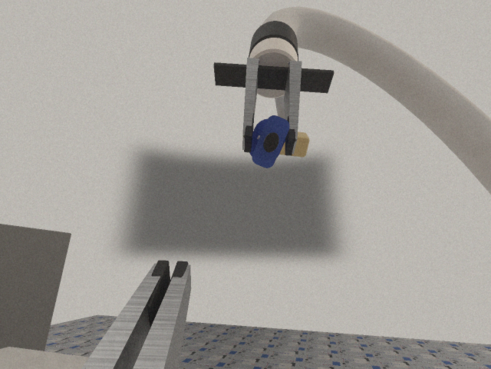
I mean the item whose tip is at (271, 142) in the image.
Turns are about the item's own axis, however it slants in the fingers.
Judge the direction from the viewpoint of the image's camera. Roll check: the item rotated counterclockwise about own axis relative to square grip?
no
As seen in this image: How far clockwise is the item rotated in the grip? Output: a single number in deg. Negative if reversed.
18
